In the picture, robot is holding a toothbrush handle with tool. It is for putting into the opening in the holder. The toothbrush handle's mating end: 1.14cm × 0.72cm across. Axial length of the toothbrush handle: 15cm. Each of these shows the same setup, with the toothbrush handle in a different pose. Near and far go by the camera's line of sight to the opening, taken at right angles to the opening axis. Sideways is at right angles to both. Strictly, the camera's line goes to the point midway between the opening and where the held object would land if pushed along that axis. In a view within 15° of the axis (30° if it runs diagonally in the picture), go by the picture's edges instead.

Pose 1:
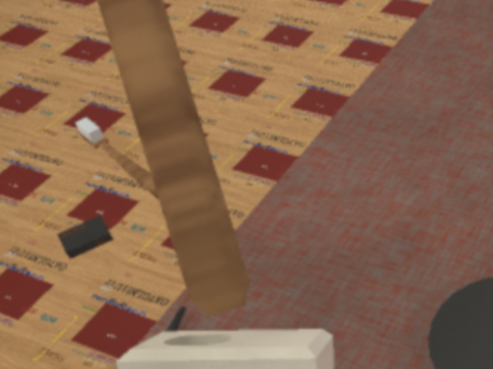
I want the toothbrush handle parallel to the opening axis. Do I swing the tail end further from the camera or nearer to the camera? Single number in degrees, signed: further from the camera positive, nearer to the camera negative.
-11
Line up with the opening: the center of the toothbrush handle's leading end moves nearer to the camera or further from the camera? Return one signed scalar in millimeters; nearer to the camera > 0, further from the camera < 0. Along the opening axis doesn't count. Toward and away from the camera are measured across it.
-2.5

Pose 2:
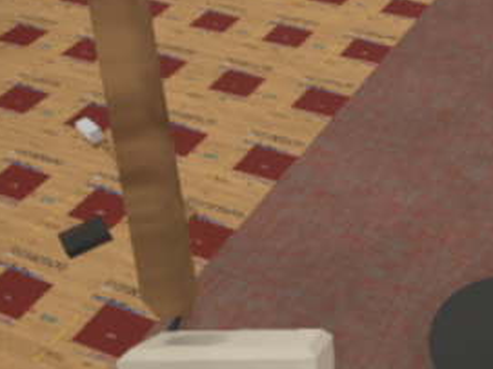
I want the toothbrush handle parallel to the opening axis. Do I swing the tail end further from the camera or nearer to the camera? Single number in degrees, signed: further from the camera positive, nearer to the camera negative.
-3
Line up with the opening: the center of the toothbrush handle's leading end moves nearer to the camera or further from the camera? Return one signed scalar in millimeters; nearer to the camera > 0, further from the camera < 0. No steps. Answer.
5.1

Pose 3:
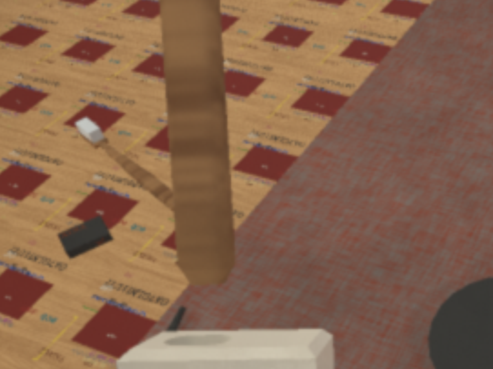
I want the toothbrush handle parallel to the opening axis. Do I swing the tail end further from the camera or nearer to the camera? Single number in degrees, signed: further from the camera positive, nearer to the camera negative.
-2
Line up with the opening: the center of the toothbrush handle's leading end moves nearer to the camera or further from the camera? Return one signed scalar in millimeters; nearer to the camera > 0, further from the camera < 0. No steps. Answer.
8.2
